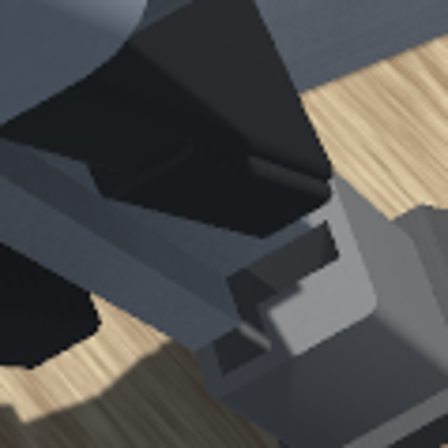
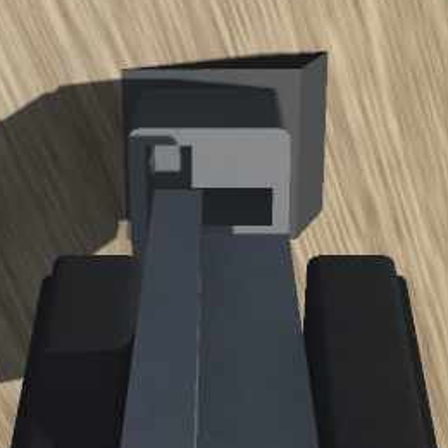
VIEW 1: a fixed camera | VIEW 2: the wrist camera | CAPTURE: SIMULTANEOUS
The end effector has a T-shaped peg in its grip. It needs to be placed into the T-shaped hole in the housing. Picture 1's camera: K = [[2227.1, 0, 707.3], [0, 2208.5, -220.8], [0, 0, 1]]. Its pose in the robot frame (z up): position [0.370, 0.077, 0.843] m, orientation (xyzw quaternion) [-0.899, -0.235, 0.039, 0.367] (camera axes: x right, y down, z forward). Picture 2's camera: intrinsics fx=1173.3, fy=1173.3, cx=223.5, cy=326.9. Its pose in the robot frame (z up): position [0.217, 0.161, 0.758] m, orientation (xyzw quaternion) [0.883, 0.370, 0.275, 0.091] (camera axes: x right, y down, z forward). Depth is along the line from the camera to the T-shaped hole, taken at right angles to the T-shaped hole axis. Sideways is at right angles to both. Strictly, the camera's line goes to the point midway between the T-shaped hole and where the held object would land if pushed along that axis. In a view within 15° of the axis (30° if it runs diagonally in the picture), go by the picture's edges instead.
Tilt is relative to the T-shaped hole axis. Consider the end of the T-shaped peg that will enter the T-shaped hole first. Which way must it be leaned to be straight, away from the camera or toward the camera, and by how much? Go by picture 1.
Toward the camera, 3°
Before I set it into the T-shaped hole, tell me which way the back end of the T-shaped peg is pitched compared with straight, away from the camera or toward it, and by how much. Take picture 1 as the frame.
Toward the camera by 3°
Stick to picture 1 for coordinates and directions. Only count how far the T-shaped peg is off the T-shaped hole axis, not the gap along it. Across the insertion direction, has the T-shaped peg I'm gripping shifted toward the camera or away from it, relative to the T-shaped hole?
It has shifted toward the camera.
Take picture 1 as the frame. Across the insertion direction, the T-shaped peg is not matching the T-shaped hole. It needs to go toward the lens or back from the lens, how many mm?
Back from the lens, 2.6 mm.
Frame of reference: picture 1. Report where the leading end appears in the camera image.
[238, 247]
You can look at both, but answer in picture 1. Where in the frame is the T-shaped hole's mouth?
[268, 275]
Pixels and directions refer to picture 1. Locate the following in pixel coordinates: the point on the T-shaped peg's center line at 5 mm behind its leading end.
[217, 232]
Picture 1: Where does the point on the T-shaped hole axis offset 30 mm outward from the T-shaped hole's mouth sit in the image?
[131, 171]
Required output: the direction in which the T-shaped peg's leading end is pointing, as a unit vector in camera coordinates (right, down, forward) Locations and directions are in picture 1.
[0.26, 0.48, 0.84]
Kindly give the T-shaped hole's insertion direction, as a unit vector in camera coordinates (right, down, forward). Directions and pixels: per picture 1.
[0.29, 0.52, 0.80]
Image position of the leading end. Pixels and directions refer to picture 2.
[222, 251]
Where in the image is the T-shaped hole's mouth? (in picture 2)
[209, 206]
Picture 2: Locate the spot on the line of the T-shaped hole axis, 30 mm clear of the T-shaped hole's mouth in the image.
[206, 293]
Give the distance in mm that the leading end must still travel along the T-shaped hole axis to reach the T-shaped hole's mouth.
11.4 mm
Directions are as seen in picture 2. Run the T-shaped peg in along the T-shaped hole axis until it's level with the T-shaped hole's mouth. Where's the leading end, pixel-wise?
[222, 221]
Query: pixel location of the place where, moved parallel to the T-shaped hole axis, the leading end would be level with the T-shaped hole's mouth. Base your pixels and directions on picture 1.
[286, 283]
